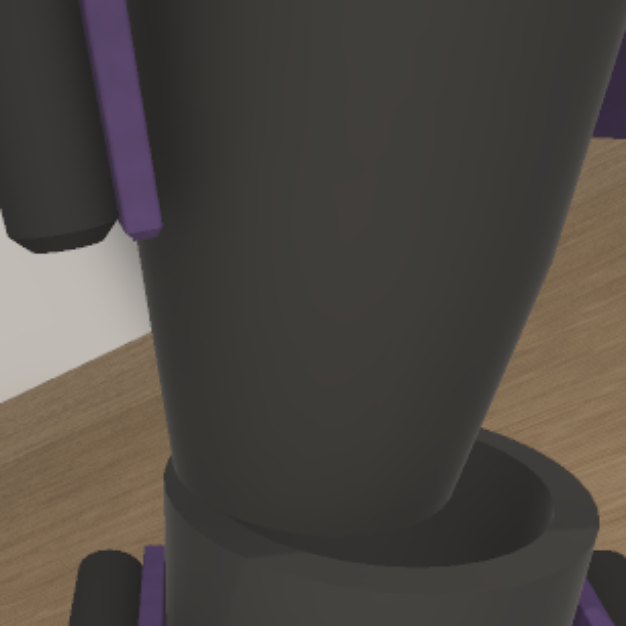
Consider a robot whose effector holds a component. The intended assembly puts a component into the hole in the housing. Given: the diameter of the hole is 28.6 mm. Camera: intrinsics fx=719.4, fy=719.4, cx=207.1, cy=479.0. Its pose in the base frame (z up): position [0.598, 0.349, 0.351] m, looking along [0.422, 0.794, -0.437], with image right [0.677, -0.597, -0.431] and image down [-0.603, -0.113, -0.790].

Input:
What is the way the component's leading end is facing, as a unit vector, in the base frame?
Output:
[-0.34, 0.31, -0.89]
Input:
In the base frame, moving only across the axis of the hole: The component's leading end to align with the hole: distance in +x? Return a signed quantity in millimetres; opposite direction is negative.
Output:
+4
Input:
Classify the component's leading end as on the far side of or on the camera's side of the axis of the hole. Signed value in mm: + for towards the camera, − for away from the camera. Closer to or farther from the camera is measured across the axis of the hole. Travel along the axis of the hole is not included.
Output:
+2
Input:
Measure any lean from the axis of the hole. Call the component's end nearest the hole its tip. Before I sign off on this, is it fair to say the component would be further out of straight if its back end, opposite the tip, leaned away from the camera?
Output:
No
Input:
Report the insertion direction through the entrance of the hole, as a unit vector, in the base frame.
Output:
[-0.37, 0.25, -0.90]
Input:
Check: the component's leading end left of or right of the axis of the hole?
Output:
left
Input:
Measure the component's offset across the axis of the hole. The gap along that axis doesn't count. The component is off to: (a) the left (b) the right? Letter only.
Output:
a
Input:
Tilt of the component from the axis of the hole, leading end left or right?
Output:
left
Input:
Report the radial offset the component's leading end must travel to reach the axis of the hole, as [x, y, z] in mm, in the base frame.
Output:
[4.0, -2.6, -2.4]
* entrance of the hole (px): (370, 475)
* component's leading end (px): (310, 459)
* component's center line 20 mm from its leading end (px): (340, 202)
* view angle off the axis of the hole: 65°
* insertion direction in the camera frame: [-0.01, 0.90, 0.43]
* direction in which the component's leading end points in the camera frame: [-0.03, 0.87, 0.49]
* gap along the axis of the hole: 2 mm
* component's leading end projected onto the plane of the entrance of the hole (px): (309, 478)
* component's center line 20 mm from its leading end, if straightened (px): (331, 200)
